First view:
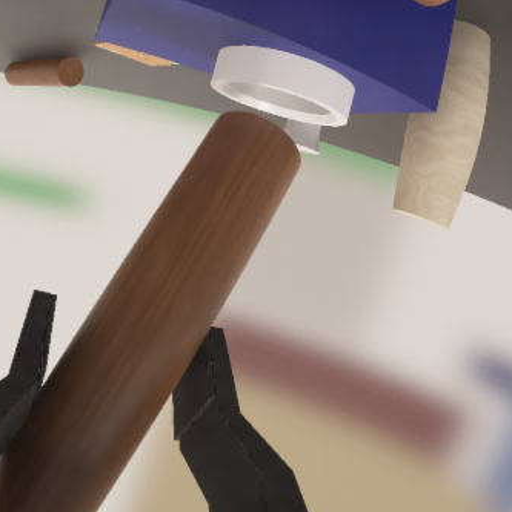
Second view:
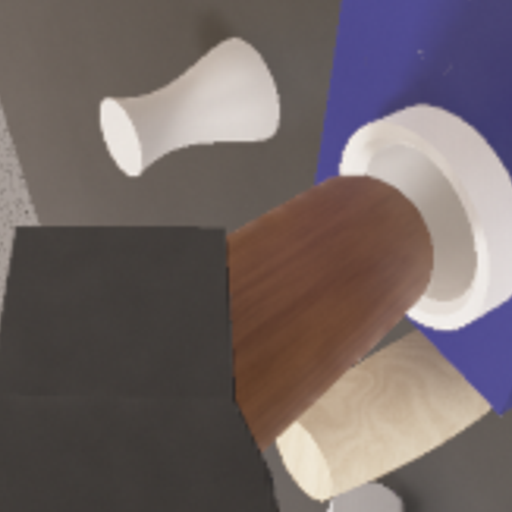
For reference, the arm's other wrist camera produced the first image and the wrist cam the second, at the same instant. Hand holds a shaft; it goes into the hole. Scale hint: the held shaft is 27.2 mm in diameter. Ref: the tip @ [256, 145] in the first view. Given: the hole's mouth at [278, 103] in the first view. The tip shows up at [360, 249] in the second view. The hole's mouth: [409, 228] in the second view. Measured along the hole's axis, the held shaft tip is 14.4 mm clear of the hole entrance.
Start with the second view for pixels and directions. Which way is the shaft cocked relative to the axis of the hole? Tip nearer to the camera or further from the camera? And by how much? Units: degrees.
further, 31°
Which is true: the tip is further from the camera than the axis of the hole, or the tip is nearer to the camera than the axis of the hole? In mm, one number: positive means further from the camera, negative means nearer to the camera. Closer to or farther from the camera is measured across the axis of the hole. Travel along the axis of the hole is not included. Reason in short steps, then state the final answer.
The second view: tip at [360, 249], hole at [409, 228]
The first view: tip at [256, 145], hole at [278, 103]
Let g be the gap along the axis, d the offset away from the second view's camera, and s the offset downward in the second view
s ≈ -0.5 mm
In the second view it looks 9.5 mm out along the axis: 0.83 g + 0.56 d = 9.5
In the first view it looks -2.8 mm across the axis (right is positive): 0.56 d + 0.83 s = -2.8
Solving: g = 14.3 mm, d = -4.3 mm
So: -4.3
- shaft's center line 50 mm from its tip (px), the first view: [168, 291]
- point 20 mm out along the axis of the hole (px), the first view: [260, 167]
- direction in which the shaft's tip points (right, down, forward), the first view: [0.52, -0.83, 0.20]
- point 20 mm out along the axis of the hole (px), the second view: [325, 269]
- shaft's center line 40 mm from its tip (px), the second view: [252, 330]
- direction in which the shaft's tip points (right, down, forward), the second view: [0.55, -0.30, 0.78]
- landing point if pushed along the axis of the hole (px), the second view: [420, 220]
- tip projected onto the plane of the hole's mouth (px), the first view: [269, 98]
